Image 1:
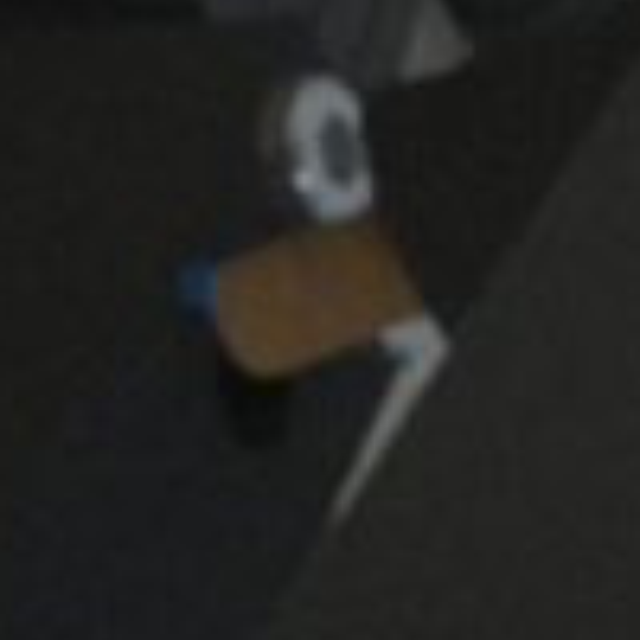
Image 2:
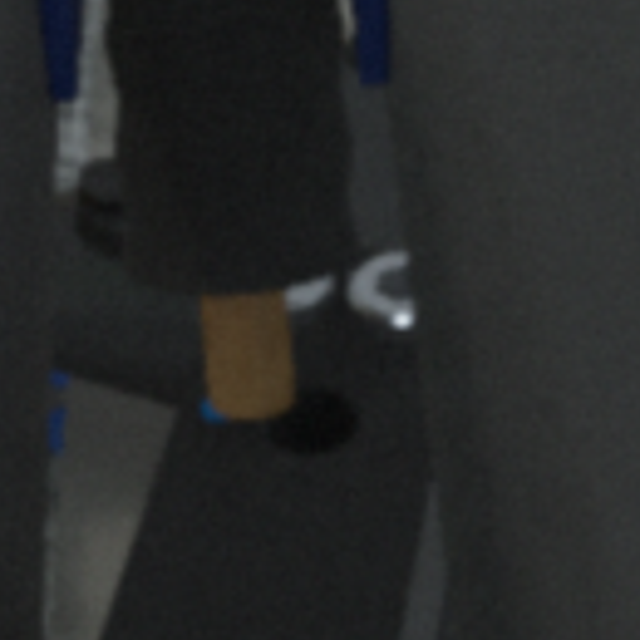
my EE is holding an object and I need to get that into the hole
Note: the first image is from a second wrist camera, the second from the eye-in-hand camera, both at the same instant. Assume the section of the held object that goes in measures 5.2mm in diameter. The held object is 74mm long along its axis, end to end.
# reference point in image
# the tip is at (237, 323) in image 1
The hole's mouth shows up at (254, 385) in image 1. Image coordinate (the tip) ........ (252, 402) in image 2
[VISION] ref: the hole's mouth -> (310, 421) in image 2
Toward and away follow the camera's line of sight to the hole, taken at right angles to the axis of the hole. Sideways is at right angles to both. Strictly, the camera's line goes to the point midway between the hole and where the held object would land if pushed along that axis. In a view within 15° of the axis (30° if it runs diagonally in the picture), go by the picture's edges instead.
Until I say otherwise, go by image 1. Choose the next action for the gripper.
Tilt the object's rear end 18 degrees toward the bottom of the picture and 12 degrees to the near side, pivoting on its tip. Shift the object 2.7 mm toward the bottom of the picture and 2.3 mm to the far side. Then push it straight in.
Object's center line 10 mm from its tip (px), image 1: (444, 242)
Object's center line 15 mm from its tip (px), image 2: (234, 173)
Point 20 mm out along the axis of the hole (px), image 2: (299, 172)
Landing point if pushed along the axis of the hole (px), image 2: (252, 414)
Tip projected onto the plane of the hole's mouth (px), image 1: (217, 323)
